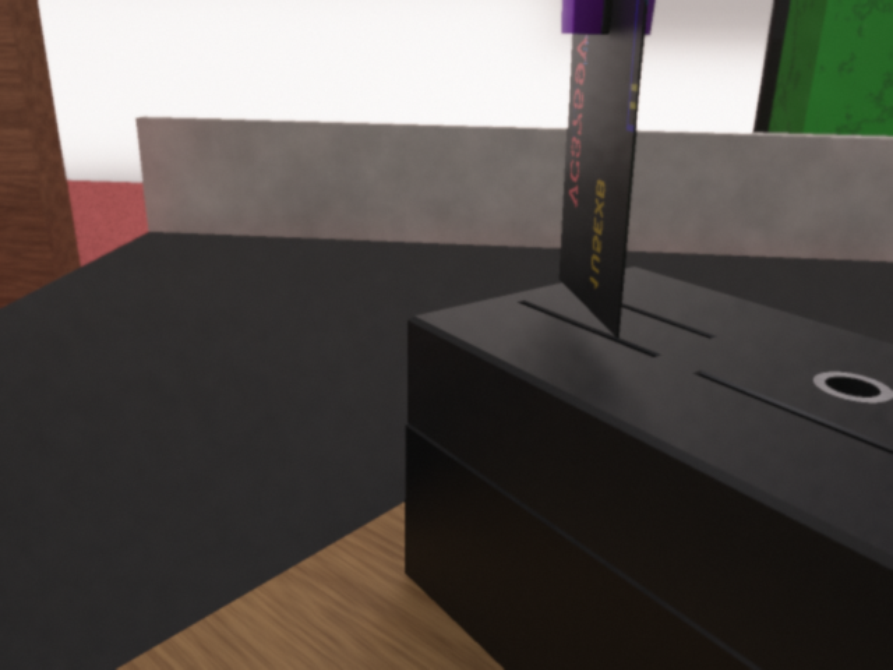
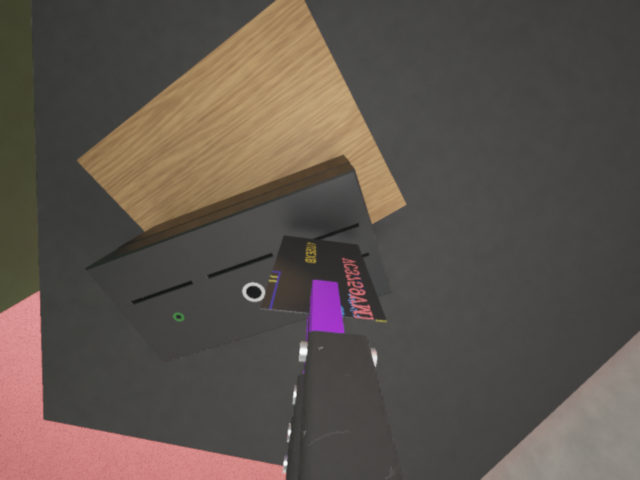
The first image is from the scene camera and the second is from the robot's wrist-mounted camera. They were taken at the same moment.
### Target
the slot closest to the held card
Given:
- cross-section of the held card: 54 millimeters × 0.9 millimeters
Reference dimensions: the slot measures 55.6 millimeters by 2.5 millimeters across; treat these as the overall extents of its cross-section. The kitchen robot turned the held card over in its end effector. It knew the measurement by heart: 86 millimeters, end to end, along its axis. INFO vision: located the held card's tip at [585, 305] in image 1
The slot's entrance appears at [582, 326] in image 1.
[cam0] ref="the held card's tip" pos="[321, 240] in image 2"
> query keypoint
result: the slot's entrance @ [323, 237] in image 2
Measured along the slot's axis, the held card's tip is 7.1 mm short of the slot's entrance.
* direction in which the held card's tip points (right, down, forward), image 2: [-0.04, -0.38, 0.93]
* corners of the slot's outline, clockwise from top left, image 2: [288, 247], [358, 223], [359, 226], [289, 250]

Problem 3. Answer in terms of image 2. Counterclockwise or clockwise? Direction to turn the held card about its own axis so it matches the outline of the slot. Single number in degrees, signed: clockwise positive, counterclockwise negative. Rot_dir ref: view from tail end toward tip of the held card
-28

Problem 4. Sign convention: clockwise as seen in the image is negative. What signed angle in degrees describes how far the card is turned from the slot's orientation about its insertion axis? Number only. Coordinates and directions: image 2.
-28
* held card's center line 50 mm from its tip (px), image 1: [597, 133]
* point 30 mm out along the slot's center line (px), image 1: [591, 229]

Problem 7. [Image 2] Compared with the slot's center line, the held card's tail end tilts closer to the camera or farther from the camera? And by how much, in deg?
closer, 1°

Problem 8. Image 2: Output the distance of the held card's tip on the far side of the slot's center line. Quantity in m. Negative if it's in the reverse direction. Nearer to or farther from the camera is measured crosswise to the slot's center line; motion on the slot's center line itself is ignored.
-0.0006
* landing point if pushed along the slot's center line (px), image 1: [583, 328]
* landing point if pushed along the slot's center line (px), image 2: [321, 236]
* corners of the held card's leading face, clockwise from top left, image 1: [559, 281], [562, 281], [617, 336], [614, 336]
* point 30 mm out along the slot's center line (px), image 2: [324, 255]

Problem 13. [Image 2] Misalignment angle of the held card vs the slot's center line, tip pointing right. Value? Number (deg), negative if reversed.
-1

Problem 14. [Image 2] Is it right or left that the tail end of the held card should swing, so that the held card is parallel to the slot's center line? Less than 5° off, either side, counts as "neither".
neither
